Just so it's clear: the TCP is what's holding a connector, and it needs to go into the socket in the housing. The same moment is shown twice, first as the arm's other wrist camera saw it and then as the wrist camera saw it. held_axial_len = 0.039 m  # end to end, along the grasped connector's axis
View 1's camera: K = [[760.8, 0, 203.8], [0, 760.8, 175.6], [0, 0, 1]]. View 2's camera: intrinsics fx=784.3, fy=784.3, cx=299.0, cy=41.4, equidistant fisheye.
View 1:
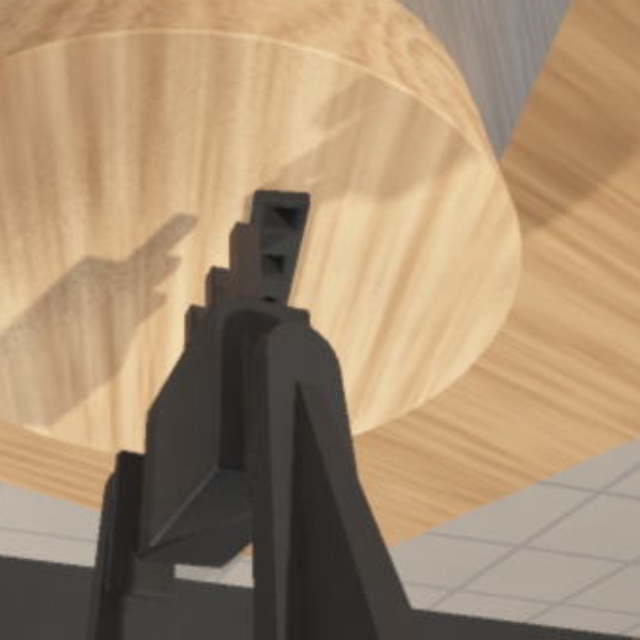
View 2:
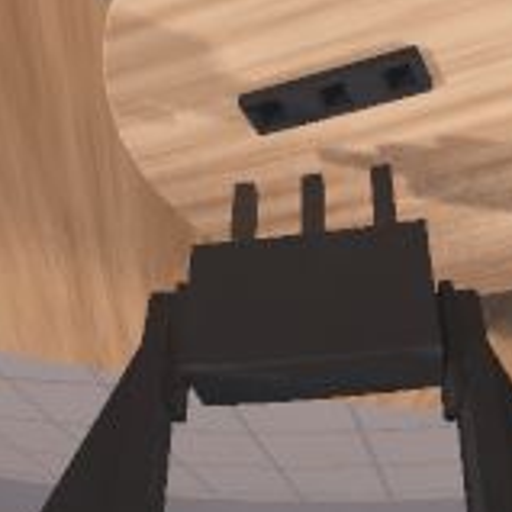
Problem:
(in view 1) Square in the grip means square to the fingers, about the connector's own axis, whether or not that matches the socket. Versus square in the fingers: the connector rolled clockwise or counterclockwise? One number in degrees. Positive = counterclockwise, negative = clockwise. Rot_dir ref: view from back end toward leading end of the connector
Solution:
10
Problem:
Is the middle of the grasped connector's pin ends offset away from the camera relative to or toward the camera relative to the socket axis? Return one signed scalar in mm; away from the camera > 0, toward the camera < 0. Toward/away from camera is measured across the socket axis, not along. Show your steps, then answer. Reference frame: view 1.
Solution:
View 1: leading end at [218, 273], socket at [270, 266]
View 2: leading end at [313, 181], socket at [333, 98]
Let g be the gap along the axis, d the offset away from view 1's camera, and s the offset to the right in view 1
s ≈ -8.8 mm
In view 1 it looks 0.7 mm out along the axis: 0.77 g + 0.64 d + 0.03 s = 0.7
In view 2 it looks 14.6 mm out along the axis: 0.71 g - 0.37 d - 0.6 s = 14.6
Solving: g = 8.6 mm, d = -8.8 mm
Answer: -8.8
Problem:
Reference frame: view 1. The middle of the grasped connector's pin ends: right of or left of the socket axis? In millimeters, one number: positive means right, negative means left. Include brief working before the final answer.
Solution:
Leading end at [218, 273], socket at [270, 266]
Gap along the axis ≈ 8.5 mm
Pushed straight in, it lands at [219, 234]
Its miss has a component of 50.6 px left
Scale that way ≈ 5.72 px/mm
Offset = 50.6 / 5.72 = 8.8 mm
Answer: -8.8
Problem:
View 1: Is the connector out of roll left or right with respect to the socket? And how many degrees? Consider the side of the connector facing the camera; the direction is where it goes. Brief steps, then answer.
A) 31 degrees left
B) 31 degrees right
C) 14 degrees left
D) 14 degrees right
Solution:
Across its leading end, its midline runs from [208, 271] to [229, 275]
Matched to the socket, that would run from [207, 272] to [229, 273]
So it's rolled about 14° right
Answer: D
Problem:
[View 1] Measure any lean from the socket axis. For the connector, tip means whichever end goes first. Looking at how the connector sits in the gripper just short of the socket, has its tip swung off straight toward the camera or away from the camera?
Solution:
Its tip has swung 5° toward the camera.
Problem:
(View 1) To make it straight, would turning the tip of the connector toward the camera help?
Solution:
No
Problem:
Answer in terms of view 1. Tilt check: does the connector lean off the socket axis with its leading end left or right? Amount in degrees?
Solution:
1 degree left
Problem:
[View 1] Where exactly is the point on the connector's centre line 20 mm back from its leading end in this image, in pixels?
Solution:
[219, 386]
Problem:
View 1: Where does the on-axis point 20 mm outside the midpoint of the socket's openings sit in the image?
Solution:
[275, 363]
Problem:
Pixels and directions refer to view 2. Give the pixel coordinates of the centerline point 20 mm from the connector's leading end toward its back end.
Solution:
[313, 273]
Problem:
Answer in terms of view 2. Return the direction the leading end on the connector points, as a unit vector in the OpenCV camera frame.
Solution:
[0.01, -0.61, 0.79]
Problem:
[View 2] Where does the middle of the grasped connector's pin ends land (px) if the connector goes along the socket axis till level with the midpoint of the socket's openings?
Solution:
[316, 144]
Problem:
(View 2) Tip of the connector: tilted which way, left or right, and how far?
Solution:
4° to the left
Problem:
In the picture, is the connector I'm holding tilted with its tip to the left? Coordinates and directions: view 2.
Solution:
Yes
